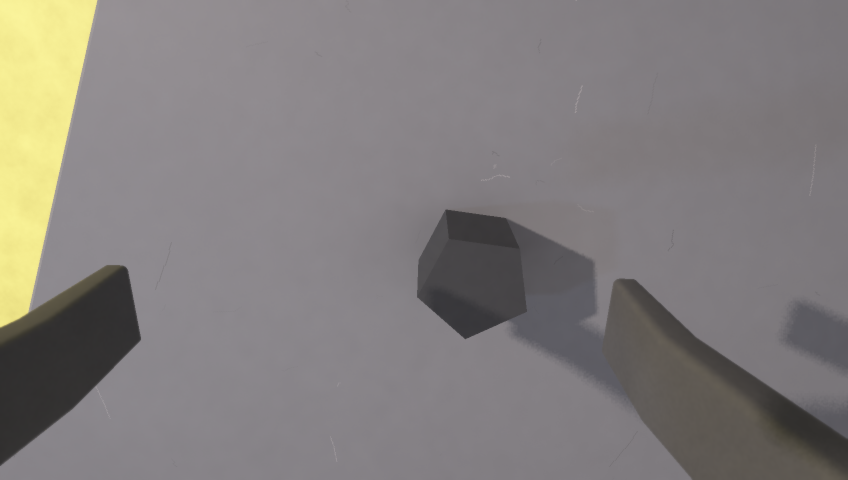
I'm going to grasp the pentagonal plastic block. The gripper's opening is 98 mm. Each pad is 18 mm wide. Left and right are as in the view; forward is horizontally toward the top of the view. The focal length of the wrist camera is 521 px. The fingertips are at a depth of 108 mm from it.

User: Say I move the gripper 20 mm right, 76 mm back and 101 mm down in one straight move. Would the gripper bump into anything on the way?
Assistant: Yes

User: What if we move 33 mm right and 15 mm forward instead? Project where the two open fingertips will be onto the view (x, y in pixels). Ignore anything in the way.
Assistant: (285, 236) and (783, 249)

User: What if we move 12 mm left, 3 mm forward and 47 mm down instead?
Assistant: (175, 219) and (514, 228)
